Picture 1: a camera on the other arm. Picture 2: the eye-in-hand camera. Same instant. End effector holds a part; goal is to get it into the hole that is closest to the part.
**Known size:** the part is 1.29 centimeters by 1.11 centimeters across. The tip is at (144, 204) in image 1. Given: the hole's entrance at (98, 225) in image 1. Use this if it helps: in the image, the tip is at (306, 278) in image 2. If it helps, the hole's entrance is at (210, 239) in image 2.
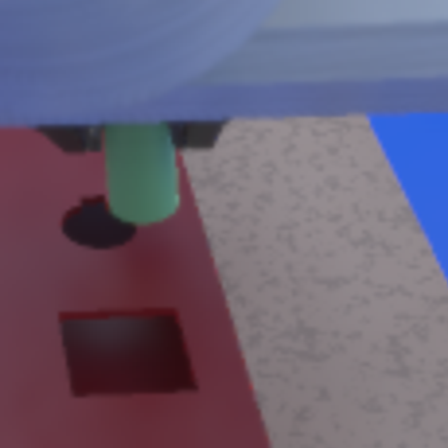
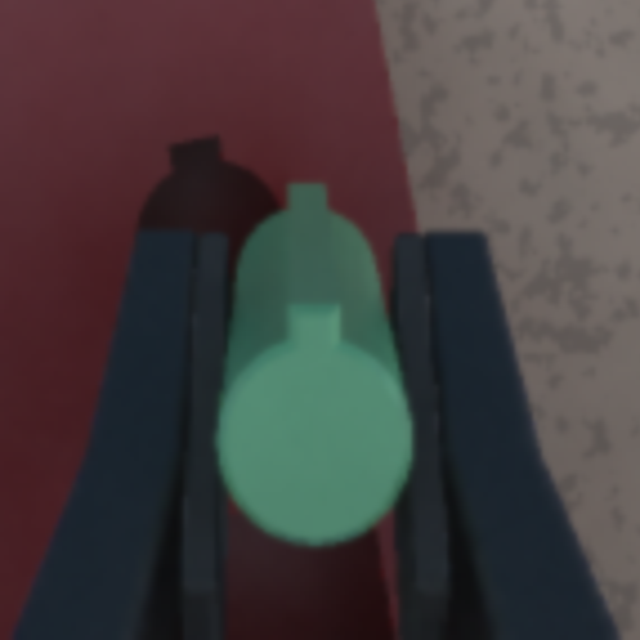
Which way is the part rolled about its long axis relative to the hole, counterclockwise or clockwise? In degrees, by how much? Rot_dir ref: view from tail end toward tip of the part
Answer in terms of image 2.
11 deg clockwise

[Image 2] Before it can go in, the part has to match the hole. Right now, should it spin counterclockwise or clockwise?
counterclockwise
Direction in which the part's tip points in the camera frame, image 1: [0.14, 0.85, 0.51]

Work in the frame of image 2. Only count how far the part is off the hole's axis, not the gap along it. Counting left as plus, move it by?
7 mm

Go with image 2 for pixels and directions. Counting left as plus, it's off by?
-7 mm
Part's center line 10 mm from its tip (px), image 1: (139, 154)
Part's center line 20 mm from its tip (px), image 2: (310, 344)
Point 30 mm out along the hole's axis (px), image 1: (105, 72)

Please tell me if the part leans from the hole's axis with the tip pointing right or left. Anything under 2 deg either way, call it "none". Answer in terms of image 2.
Right

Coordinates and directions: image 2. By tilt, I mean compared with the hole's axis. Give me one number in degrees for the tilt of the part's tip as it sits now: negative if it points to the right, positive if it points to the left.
-7°
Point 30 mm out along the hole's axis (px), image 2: (244, 327)

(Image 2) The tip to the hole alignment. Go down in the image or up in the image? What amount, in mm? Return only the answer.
2 mm up

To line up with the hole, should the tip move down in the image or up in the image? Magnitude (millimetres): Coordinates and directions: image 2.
2 mm up
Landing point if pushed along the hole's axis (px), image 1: (142, 235)
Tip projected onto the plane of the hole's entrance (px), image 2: (297, 261)

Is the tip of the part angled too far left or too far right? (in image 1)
Too far right
